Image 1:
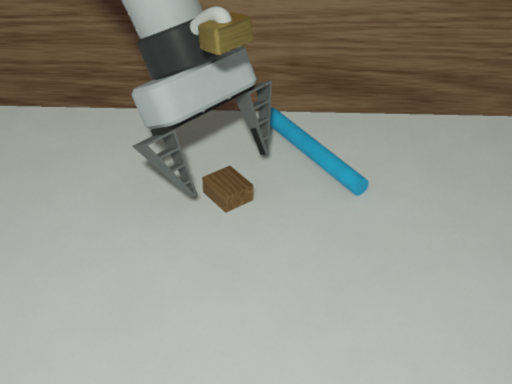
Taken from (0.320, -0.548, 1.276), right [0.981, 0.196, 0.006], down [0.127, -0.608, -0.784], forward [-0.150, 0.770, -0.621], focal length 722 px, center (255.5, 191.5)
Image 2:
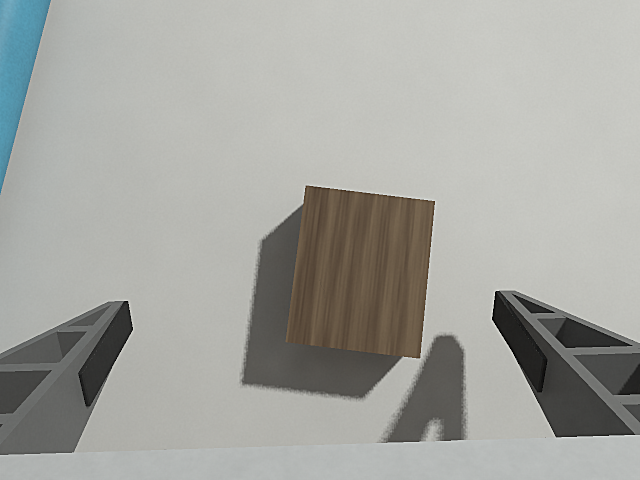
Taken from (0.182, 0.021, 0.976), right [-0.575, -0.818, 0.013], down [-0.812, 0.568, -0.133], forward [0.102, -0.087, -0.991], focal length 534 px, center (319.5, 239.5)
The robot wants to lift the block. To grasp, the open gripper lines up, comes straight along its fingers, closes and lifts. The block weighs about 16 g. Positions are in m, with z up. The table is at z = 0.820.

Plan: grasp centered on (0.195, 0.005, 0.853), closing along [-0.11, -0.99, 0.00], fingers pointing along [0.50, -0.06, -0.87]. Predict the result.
The fingers miss it, and close on air.
